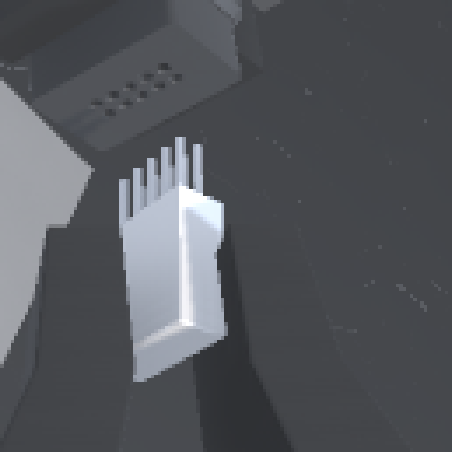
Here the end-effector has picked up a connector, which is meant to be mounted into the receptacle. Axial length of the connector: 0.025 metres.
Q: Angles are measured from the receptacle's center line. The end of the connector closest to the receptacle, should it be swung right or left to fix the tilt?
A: It should be swung left.
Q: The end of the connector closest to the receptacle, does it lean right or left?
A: It leans right.
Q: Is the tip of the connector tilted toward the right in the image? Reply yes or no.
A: yes
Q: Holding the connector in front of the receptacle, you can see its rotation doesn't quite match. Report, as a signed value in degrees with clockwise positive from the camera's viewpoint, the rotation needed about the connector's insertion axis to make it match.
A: +14 degrees
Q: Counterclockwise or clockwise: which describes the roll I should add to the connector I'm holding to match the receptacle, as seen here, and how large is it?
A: Clockwise, 14°.
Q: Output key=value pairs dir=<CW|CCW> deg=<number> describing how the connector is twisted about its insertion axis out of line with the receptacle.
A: dir=CCW deg=14
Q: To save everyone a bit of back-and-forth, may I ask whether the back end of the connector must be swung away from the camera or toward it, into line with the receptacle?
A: Away
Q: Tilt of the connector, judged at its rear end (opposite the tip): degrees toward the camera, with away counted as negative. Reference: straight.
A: 3°
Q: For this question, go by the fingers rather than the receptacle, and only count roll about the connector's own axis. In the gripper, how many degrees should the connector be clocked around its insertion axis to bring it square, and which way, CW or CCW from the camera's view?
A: 29° CCW
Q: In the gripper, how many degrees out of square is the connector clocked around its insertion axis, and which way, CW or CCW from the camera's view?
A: 29° CW
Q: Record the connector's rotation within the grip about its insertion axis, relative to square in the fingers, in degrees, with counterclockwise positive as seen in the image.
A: -29°
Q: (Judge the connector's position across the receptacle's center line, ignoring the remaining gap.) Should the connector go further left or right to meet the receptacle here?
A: left
